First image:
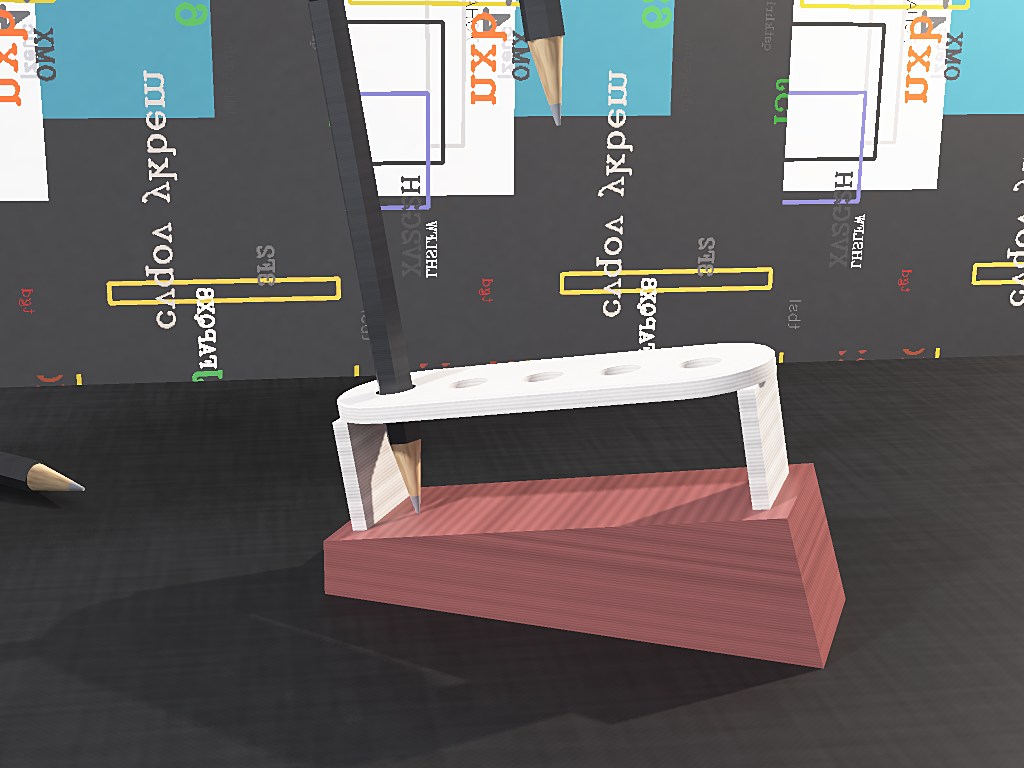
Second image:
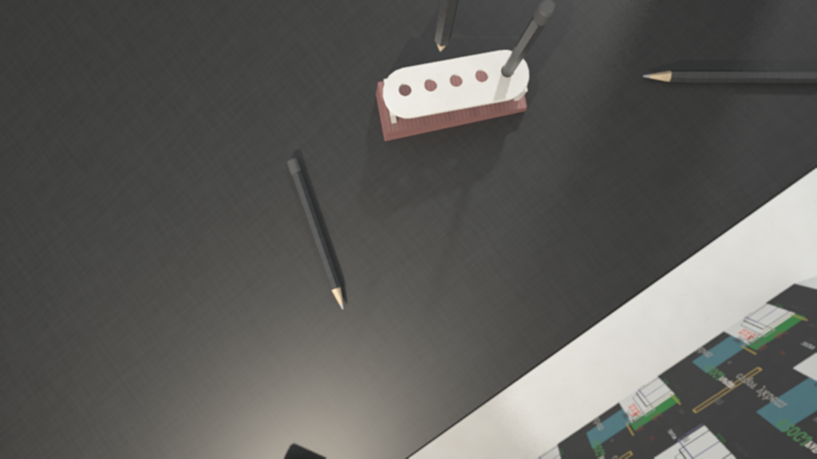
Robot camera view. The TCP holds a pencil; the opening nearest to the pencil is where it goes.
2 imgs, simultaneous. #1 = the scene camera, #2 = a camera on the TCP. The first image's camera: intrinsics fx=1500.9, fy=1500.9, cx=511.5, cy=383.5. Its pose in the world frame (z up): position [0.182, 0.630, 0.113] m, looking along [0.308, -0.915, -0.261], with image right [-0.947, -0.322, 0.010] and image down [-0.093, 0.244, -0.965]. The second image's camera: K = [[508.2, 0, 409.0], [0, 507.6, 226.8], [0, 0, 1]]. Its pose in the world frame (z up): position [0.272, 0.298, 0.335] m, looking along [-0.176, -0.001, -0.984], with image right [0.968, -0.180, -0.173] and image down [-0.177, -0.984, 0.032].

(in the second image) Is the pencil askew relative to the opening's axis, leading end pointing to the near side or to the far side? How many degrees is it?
0 degrees
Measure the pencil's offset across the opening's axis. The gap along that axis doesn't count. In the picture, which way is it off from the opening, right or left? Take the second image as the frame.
right
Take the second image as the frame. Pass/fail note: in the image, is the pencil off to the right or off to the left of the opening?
Off to the right
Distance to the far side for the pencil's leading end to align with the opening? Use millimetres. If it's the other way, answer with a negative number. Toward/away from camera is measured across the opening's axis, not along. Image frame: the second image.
-4.3
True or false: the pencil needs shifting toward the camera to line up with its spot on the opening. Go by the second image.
True
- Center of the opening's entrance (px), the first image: (619, 369)
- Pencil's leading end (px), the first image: (558, 125)
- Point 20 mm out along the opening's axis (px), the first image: (603, 260)
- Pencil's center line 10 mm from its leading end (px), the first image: (549, 66)
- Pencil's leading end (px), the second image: (440, 50)
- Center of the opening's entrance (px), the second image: (430, 84)
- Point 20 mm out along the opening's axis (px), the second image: (432, 74)
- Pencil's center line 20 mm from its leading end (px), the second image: (443, 34)
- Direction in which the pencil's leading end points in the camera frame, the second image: [0.00, 0.00, 1.00]
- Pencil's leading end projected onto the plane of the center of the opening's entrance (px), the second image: (435, 78)
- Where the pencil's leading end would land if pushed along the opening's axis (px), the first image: (596, 375)
